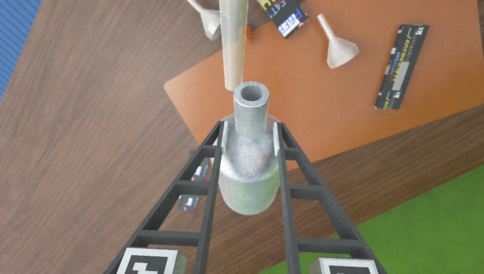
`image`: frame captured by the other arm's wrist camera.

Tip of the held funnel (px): (233, 85)
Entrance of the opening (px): (251, 93)
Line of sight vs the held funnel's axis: 50°
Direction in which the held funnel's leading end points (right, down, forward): [-0.04, 0.58, 0.81]
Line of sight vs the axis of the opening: 46°
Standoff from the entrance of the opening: 0.0091 m
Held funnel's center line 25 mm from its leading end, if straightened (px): (229, 17)
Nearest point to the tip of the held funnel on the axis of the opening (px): (252, 76)
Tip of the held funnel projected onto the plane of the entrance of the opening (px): (234, 101)
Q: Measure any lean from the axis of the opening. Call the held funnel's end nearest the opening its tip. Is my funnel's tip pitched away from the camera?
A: No.
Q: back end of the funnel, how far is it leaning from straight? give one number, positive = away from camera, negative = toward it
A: +2°
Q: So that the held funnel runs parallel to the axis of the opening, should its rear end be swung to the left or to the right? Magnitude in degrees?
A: Left, 3°
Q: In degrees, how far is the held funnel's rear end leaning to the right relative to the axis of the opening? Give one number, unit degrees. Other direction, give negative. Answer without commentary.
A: +3
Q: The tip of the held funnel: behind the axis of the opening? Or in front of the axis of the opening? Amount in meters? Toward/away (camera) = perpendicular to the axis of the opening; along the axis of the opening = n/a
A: In front, 0.0051 m
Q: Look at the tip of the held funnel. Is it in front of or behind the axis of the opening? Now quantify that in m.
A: In front, 0.0051 m
